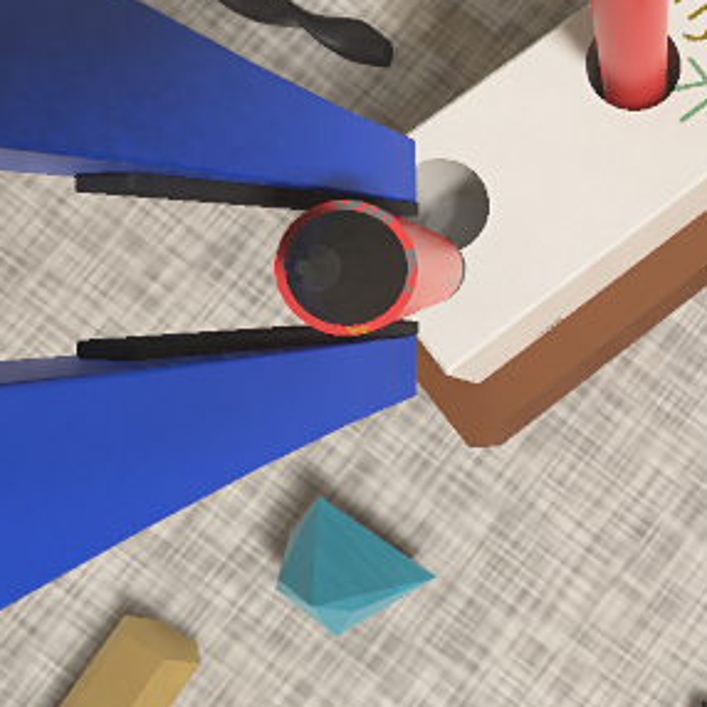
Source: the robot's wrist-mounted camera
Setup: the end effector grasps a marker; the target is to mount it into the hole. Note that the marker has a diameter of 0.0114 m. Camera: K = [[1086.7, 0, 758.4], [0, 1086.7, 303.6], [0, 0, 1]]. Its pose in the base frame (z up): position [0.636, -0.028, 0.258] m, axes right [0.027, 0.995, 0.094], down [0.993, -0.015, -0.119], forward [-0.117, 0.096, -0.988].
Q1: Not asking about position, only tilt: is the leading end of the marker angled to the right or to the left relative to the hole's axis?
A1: left

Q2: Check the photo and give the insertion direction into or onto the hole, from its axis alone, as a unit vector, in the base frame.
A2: [0.00, 0.00, -1.00]

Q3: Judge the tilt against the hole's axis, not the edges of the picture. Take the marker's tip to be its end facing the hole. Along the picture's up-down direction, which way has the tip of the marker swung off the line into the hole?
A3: Upward

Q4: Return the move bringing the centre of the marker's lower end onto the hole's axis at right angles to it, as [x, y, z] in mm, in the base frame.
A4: [-11.4, 0.4, 0.0]

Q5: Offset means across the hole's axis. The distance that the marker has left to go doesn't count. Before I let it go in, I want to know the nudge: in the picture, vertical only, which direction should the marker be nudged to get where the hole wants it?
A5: Up

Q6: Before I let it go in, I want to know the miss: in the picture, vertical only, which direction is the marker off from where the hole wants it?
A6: Down

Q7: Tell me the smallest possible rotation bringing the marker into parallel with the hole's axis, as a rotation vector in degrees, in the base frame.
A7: [7, -9, 0]

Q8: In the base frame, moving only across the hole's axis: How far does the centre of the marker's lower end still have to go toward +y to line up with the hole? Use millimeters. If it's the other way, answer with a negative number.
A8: 0

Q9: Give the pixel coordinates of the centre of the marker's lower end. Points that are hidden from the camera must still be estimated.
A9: [429, 268]

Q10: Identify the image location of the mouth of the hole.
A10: [439, 206]

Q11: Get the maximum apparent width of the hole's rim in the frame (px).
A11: 101 px

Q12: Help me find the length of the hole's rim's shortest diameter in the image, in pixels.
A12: 95 px

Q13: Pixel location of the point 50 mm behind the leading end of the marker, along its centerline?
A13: [392, 268]

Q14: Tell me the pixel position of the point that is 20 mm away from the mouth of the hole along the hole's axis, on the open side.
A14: [413, 178]

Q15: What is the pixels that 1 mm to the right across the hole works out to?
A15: 6.1

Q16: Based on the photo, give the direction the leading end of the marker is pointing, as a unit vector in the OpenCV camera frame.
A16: [-0.21, -0.03, 0.98]

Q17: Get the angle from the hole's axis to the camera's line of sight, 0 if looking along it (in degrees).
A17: 16.1°

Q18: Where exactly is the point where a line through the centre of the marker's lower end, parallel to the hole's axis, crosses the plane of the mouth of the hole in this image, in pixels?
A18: [436, 274]
